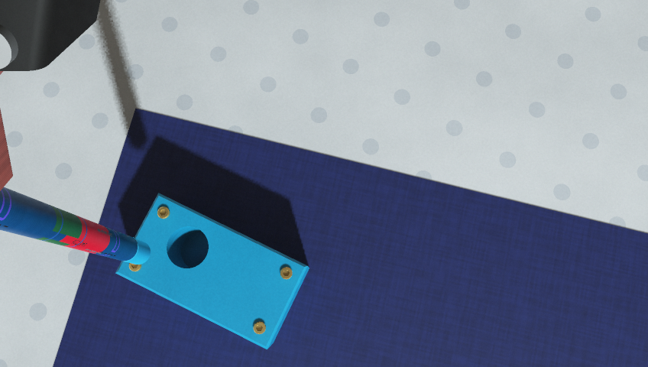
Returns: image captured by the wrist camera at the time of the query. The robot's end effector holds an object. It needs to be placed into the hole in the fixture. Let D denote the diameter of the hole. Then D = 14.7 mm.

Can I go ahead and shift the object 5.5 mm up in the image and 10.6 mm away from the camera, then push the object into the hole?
Not yet. That move goes the wrong way. Tilt the object's back end 2.2° down in the image, pivoting on its leading end. Move the object 5.5 mm up in the image and 10.6 mm towards the camera. Then guide it straight in.
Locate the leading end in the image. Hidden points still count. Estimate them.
[139, 252]
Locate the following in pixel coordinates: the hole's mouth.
[187, 247]
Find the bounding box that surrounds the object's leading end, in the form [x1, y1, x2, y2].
[131, 244, 148, 261]
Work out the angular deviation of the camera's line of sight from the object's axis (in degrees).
18.3
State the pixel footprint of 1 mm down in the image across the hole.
2.9
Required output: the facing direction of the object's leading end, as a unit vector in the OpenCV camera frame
[0.00, 0.22, 0.98]
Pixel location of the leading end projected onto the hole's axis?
[176, 243]
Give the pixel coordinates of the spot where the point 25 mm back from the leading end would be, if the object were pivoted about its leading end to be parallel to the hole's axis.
[111, 247]
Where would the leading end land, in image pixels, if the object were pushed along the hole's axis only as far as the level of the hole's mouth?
[154, 255]
